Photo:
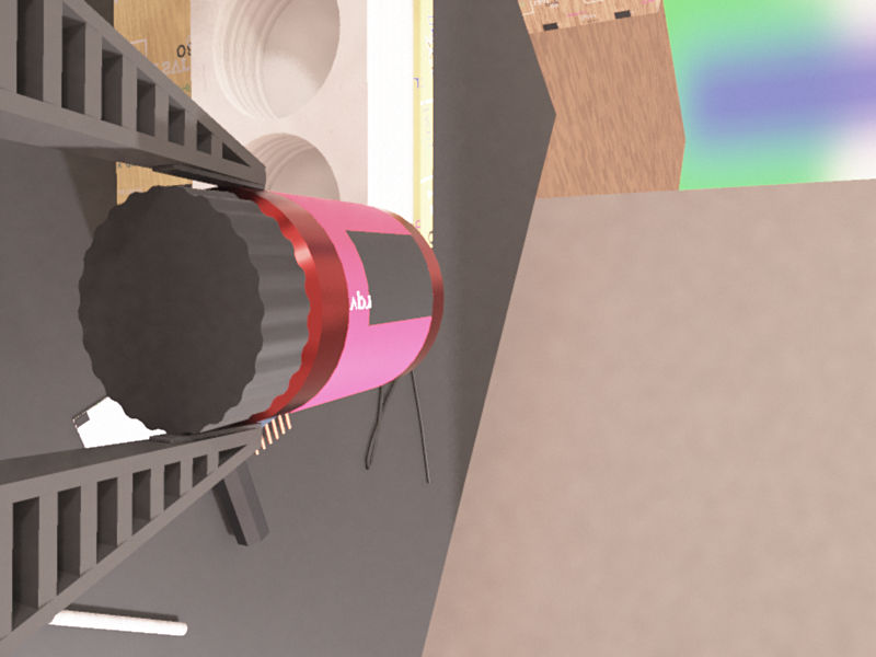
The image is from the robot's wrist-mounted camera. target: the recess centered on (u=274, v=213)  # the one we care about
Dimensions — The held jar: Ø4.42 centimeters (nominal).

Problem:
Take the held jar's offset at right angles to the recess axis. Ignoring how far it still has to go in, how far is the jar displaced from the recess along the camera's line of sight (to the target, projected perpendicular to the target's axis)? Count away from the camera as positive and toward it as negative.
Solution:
-42 mm
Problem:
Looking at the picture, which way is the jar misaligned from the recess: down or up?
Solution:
Down
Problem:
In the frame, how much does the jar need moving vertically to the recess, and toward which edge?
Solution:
20 mm, toward the top edge
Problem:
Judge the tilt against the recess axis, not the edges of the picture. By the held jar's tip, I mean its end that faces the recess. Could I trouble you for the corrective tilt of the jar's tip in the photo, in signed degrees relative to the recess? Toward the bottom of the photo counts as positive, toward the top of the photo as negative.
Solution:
+2°
